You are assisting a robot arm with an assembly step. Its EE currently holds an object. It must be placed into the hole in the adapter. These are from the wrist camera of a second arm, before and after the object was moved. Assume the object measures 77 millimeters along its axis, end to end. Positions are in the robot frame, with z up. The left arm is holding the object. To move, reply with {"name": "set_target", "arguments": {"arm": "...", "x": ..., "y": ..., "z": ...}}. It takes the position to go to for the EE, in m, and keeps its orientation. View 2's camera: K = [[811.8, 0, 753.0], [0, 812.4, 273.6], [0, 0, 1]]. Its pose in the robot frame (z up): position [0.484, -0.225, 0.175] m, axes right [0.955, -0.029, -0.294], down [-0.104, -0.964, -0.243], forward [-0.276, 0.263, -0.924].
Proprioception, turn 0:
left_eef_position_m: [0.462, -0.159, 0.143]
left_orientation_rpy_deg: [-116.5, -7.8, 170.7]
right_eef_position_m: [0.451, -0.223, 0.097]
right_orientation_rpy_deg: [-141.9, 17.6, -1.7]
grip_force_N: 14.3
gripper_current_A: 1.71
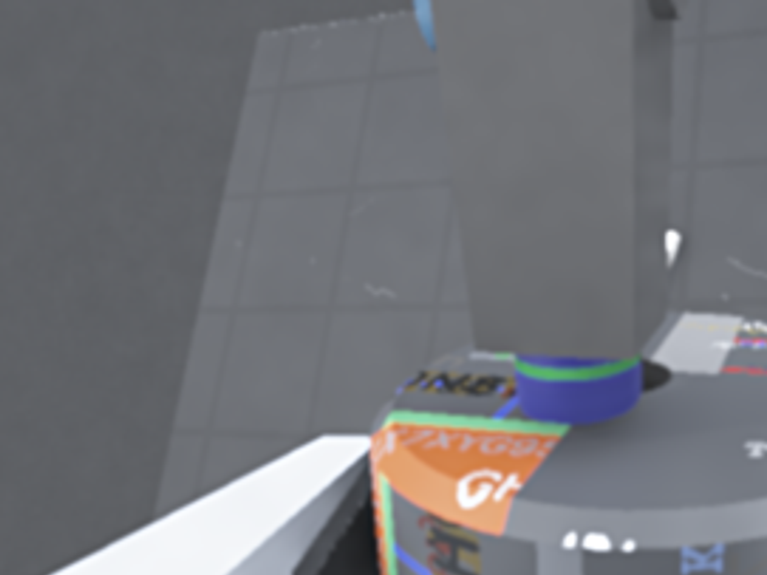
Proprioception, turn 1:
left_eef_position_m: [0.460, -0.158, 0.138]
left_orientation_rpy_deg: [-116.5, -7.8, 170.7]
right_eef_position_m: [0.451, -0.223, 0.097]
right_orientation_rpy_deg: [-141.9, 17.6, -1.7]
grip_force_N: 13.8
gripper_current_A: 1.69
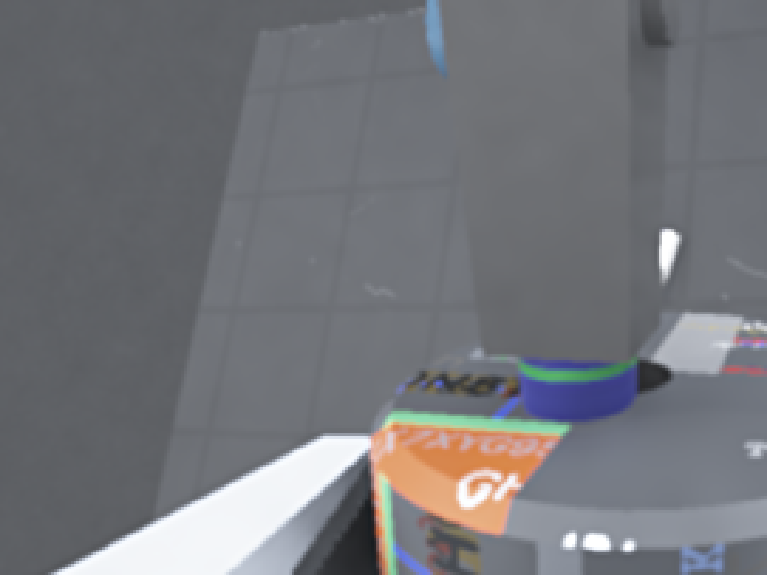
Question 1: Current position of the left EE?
[0.460, -0.158, 0.138]

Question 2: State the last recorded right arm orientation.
[-141.9, 17.6, -1.7]

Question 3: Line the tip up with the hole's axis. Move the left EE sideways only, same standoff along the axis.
{"name": "set_target", "arguments": {"arm": "left", "x": 0.460, "y": -0.155, "z": 0.131}}
